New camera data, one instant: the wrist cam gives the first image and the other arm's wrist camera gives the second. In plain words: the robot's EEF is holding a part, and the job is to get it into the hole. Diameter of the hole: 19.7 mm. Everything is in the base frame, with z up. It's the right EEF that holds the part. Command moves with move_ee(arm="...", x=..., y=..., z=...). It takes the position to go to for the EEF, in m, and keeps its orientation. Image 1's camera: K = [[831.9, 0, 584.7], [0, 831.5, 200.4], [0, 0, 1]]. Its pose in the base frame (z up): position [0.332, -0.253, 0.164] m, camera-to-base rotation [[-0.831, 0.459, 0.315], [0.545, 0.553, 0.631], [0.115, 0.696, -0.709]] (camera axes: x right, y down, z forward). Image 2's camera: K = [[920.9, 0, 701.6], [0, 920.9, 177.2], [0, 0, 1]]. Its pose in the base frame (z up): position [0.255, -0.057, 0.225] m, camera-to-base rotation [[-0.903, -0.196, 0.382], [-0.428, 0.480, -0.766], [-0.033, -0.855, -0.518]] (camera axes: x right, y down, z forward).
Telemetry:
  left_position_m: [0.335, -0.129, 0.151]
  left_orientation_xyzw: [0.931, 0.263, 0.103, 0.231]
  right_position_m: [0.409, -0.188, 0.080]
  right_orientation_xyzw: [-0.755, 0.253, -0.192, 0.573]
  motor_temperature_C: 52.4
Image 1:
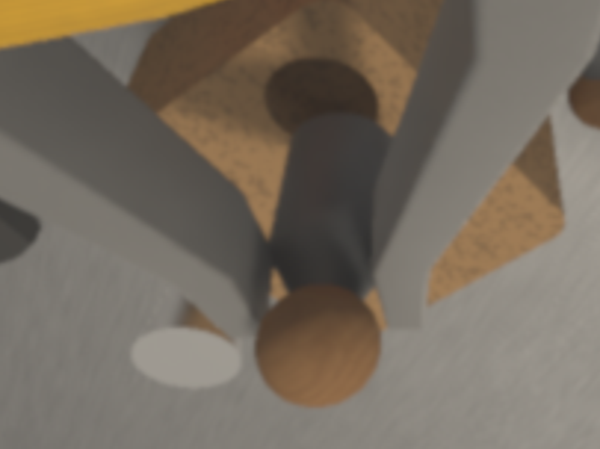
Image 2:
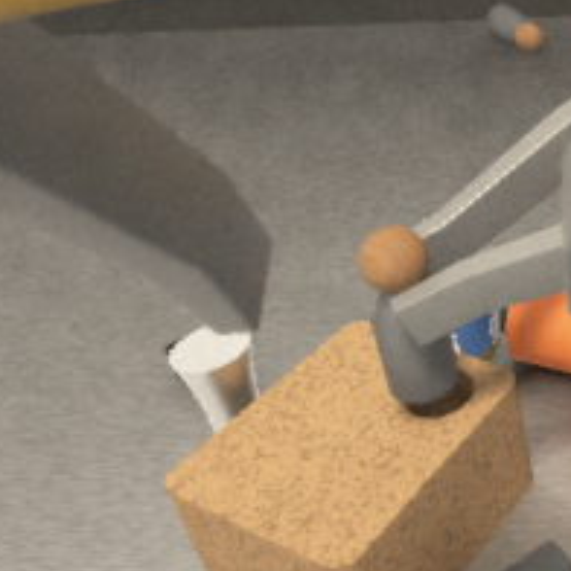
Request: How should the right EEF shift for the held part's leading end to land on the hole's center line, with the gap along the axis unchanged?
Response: move_ee(arm="right", x=0.411, y=-0.193, z=0.080)

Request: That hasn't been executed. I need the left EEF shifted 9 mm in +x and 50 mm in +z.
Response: move_ee(arm="left", x=0.344, y=-0.129, z=0.201)
